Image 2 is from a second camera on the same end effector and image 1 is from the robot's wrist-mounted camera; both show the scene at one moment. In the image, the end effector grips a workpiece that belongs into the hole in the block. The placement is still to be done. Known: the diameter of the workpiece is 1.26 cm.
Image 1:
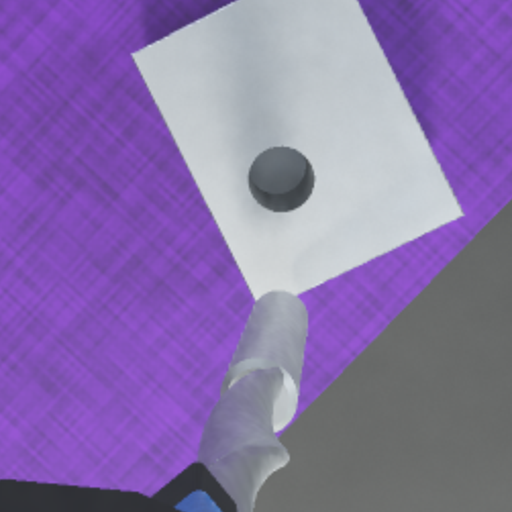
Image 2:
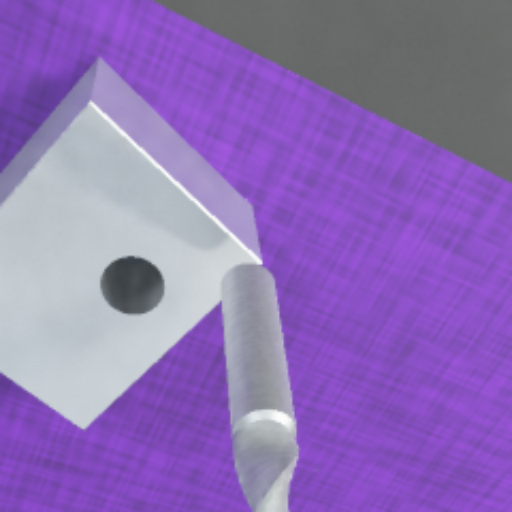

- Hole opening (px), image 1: (281, 179)
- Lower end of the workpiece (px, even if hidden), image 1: (279, 317)
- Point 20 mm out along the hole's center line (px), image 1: (285, 191)
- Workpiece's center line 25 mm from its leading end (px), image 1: (271, 349)
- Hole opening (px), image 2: (132, 286)
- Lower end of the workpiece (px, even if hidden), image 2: (247, 283)
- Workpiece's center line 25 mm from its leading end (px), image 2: (254, 350)
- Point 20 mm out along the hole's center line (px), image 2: (130, 326)
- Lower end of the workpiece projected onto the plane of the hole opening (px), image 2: (243, 253)
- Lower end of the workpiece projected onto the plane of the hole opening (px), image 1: (277, 297)
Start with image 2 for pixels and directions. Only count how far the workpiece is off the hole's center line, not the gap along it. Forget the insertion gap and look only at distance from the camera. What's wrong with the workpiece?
Too close to the camera.
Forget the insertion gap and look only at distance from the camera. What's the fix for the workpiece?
Move it away from the camera.
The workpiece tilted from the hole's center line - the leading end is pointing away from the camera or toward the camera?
Toward
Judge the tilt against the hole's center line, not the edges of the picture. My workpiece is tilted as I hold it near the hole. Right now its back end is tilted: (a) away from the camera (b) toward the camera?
a
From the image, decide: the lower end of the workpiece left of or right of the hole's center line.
Right
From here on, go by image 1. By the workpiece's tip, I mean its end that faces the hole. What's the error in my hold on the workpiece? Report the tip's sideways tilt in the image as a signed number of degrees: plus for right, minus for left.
6°
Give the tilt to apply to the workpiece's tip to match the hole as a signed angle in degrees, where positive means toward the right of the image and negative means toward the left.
-6°
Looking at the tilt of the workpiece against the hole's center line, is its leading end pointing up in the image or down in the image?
Down
